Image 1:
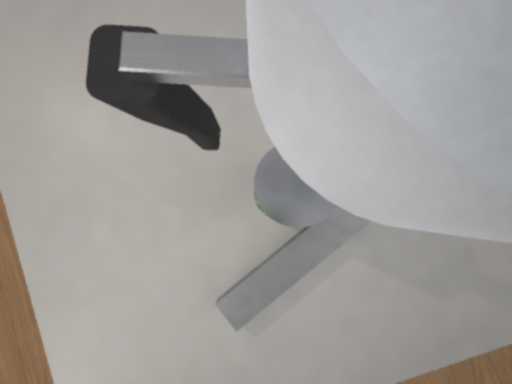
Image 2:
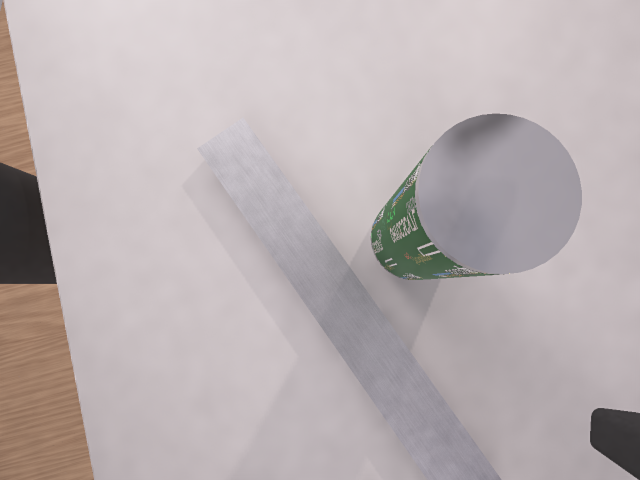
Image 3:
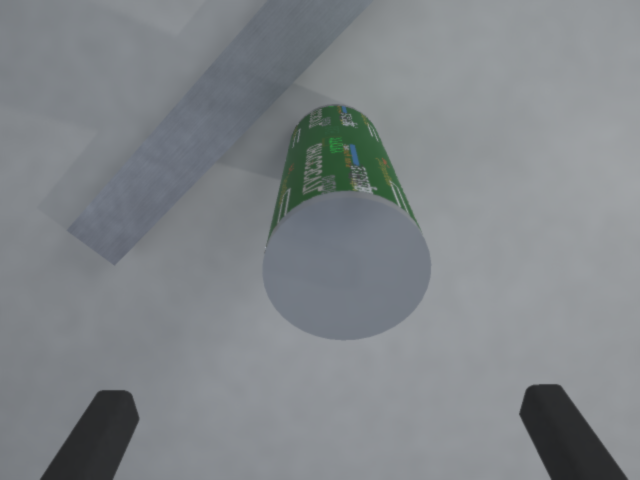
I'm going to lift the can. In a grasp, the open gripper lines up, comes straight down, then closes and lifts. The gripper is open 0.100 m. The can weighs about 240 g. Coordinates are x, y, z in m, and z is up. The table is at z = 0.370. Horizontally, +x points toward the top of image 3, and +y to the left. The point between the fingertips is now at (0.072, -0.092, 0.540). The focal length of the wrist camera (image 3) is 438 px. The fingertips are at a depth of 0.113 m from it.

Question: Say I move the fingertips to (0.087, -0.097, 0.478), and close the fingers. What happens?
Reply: It's held firmly, and lifts cleanly.

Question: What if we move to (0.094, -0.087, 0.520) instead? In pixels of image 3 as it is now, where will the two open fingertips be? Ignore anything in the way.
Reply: (131, 291) and (492, 286)

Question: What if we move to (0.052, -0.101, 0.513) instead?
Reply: (207, 380) and (505, 376)
